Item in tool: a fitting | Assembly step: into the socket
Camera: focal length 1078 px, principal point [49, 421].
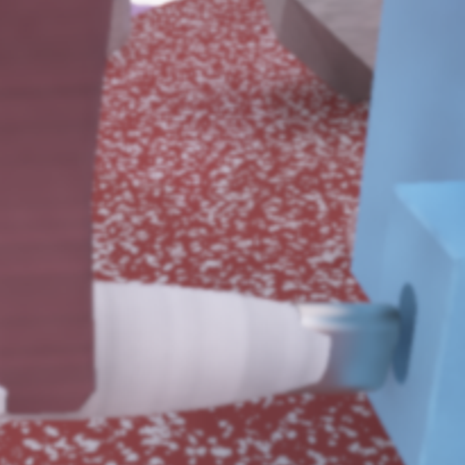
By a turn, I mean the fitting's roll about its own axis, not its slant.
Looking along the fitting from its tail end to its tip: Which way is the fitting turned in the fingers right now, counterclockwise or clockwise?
Clockwise
